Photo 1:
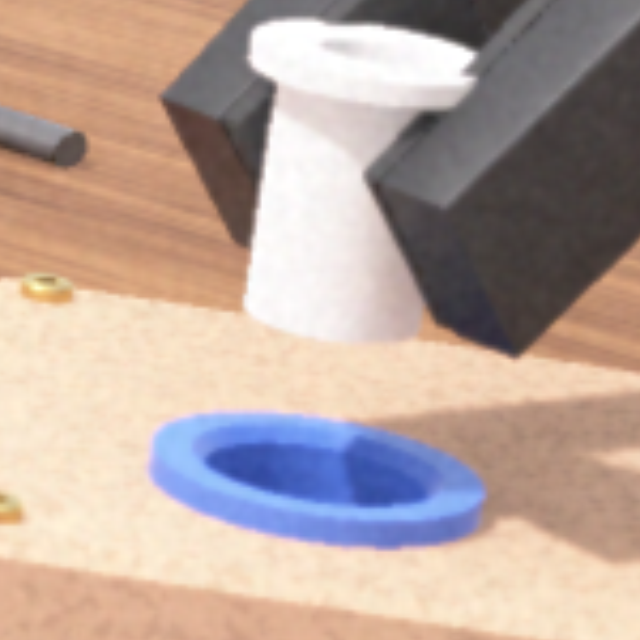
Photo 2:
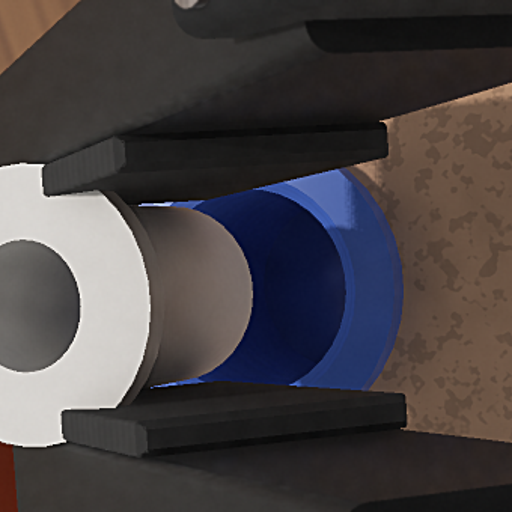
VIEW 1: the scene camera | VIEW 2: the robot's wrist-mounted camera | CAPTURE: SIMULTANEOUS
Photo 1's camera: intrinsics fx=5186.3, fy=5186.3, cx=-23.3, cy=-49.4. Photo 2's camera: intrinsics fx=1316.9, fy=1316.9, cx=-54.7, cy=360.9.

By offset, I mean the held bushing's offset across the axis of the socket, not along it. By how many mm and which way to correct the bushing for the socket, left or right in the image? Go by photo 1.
0.7 mm right
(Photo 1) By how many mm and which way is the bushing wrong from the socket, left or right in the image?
0.7 mm left
